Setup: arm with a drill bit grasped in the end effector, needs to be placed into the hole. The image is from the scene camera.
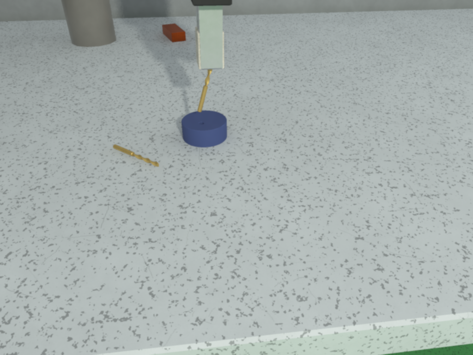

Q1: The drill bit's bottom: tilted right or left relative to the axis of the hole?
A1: left

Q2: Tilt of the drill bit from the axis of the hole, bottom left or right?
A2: left

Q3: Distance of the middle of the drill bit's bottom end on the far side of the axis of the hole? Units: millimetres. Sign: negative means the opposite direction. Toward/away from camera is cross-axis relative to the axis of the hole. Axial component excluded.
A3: 0

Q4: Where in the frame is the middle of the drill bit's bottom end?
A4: (199, 111)

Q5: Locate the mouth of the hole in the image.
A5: (201, 123)

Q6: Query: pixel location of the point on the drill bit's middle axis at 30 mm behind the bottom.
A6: (207, 78)

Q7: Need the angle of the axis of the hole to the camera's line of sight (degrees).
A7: 63 degrees

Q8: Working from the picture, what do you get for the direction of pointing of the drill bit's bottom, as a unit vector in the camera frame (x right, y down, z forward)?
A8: [-0.28, 0.81, 0.52]

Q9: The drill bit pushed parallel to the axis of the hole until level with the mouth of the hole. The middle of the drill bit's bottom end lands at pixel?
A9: (200, 123)

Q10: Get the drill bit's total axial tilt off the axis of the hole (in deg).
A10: 17 degrees
